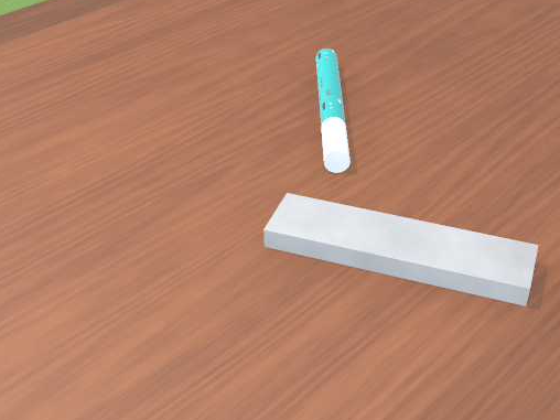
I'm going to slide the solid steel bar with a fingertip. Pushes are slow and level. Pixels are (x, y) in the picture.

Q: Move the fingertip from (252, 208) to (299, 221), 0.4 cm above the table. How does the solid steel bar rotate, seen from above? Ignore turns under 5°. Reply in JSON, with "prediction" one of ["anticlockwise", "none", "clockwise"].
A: {"prediction": "none"}
